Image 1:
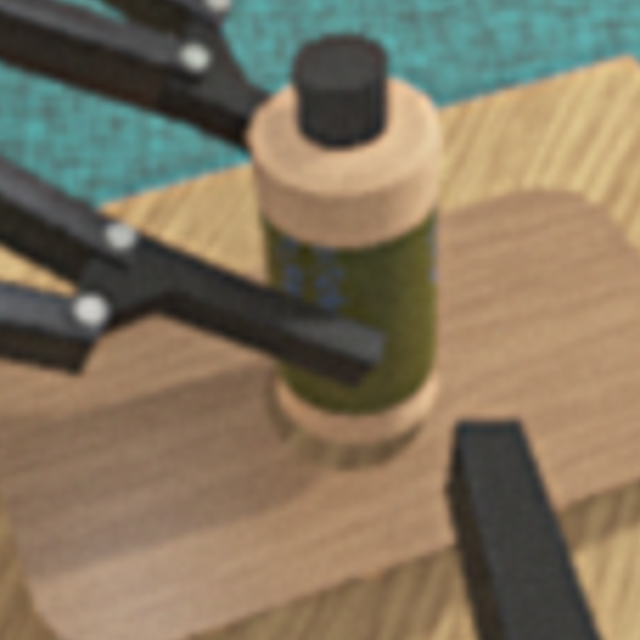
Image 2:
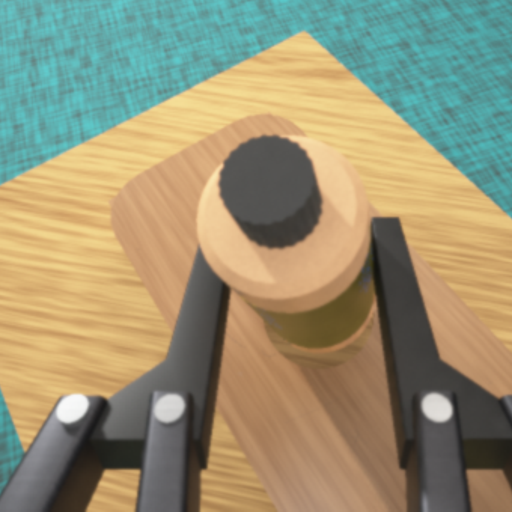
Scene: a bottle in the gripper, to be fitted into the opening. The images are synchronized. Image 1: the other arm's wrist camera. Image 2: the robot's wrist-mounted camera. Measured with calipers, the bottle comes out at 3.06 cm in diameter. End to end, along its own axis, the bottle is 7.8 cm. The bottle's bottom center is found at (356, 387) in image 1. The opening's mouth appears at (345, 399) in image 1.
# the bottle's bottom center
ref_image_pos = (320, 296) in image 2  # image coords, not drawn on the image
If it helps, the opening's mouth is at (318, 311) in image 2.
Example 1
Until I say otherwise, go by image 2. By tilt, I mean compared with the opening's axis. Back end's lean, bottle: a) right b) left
b
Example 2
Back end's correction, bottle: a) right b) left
a
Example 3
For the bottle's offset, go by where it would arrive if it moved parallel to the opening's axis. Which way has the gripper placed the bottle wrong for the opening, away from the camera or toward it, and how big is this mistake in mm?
Away from the camera, 2.0 mm.
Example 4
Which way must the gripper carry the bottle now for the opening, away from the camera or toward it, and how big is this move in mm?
Toward the camera, 2.0 mm.
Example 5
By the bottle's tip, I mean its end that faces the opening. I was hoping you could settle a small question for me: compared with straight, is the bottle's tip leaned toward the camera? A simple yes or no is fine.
No
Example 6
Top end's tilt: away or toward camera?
toward
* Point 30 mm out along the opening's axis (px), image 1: (357, 315)
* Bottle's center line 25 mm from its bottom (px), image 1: (352, 299)
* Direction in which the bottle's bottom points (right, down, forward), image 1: [0.11, 0.71, 0.69]
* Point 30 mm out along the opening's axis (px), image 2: (319, 267)
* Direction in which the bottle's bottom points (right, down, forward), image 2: [0.14, 0.47, 0.87]
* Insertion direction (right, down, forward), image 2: [0.01, 0.59, 0.81]
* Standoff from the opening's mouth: 6.3 mm
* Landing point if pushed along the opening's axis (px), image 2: (319, 304)
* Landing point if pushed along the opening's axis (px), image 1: (354, 403)
